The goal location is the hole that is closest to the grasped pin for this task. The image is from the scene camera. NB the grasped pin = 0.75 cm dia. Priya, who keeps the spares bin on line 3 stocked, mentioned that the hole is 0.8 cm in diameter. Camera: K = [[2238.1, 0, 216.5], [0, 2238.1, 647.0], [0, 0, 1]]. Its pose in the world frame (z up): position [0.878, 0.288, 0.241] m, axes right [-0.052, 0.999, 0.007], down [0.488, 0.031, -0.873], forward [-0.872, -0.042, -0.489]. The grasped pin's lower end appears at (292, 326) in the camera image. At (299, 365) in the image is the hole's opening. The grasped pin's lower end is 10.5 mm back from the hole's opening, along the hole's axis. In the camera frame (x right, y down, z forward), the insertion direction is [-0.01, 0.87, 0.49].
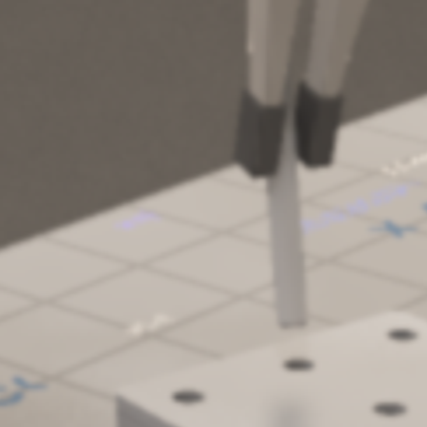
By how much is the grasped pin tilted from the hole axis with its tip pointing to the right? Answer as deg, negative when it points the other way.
5.6

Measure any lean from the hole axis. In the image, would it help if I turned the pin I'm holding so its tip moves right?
No

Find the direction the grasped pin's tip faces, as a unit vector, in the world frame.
[0.28, 0.10, -0.95]

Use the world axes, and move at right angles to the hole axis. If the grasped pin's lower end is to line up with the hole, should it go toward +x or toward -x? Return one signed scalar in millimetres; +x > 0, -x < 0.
-2.3

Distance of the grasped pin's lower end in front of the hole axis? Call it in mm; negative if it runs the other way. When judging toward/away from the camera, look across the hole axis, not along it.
2.3

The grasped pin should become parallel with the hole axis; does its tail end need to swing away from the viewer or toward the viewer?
Toward

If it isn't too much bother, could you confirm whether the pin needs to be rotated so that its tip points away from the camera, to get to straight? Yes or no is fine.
Yes

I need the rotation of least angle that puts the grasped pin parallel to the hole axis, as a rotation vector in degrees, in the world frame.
[-6, 16, 0]

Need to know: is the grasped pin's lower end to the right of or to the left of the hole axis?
Left

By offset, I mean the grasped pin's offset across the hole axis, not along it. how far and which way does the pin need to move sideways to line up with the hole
1.7 mm right

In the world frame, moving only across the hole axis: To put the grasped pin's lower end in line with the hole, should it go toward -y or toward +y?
+y
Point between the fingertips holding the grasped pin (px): (282, 163)
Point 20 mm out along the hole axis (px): (301, 285)
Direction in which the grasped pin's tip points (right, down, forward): [0.08, 0.97, 0.21]
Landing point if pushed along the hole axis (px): (291, 368)
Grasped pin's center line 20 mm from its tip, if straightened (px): (294, 245)
